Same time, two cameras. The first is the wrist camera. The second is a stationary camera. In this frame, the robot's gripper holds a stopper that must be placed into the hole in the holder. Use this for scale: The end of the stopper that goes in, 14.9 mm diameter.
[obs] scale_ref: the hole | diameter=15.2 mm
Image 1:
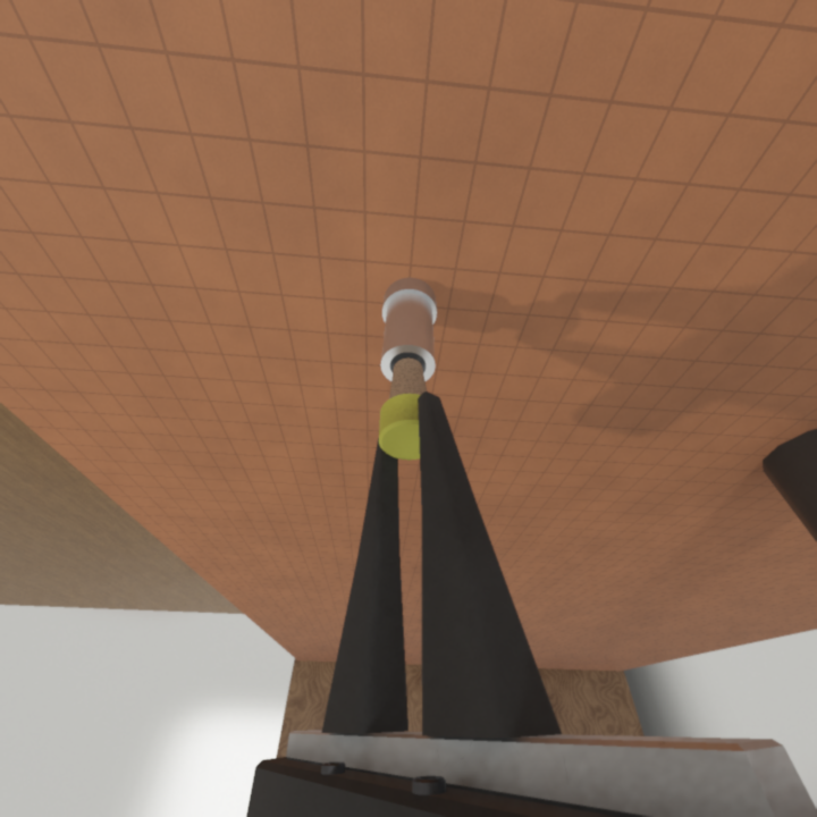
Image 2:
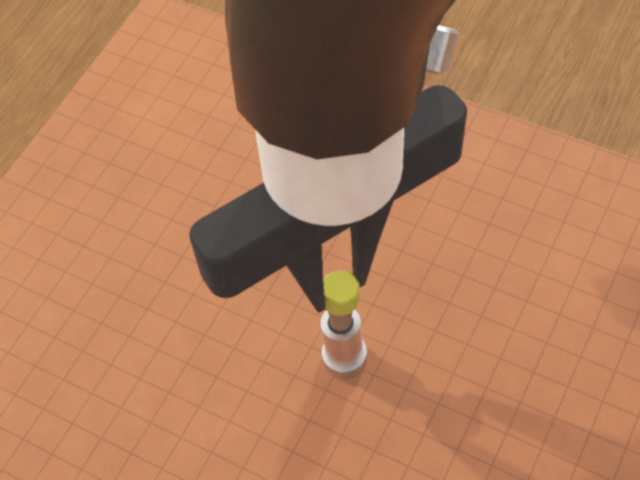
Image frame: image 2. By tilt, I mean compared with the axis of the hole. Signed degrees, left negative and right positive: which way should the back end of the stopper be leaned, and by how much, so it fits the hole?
-3.0°
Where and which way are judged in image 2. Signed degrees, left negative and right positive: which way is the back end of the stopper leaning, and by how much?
+3.0°
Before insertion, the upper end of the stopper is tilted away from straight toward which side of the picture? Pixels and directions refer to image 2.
Right
